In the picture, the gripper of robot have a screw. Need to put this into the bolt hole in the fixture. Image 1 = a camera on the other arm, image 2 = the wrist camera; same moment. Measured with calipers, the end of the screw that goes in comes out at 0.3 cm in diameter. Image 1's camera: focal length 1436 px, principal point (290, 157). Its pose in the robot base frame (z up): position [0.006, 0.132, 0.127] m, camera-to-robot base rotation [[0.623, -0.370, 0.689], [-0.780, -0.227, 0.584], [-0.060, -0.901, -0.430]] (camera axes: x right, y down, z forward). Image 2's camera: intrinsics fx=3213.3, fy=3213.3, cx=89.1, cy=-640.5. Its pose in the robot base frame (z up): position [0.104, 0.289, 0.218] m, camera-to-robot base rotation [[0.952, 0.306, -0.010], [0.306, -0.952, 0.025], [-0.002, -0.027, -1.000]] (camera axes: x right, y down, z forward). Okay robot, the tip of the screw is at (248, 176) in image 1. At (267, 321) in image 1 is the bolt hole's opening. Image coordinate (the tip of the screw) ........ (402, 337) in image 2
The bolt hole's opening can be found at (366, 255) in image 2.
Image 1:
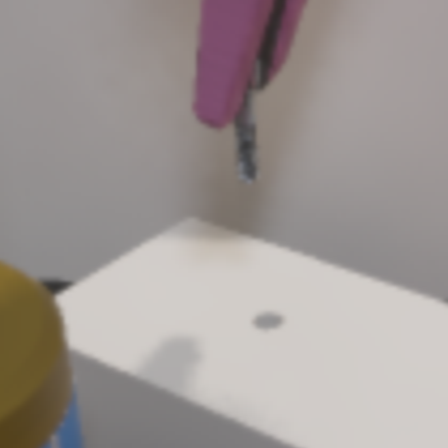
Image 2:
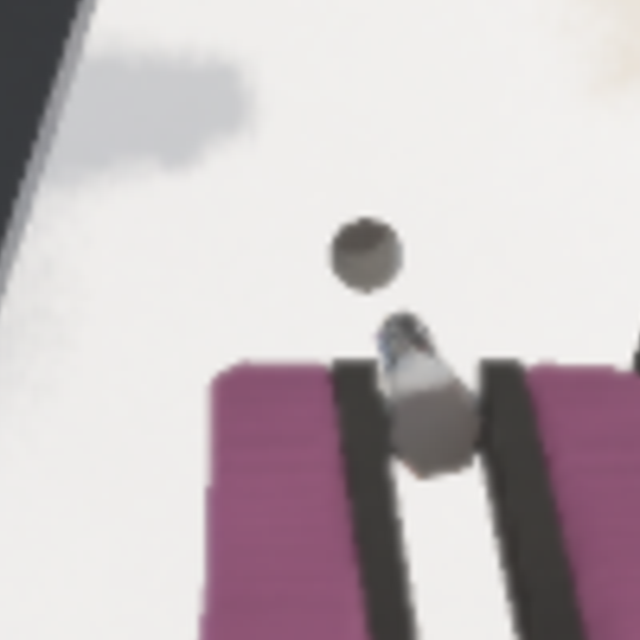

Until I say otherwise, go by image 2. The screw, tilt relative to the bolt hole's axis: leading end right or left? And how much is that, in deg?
0°
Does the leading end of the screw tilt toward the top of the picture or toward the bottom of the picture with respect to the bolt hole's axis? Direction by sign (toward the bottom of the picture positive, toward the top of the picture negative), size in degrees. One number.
0
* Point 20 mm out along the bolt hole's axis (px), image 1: (258, 194)
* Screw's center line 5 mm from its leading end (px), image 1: (245, 142)
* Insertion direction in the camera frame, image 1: [0.06, 0.90, 0.43]
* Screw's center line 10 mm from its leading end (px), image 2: (421, 392)
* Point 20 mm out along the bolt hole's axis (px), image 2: (397, 347)
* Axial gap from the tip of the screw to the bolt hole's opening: 22.4 mm
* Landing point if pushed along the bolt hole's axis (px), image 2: (367, 235)
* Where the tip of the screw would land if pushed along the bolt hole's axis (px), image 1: (260, 319)
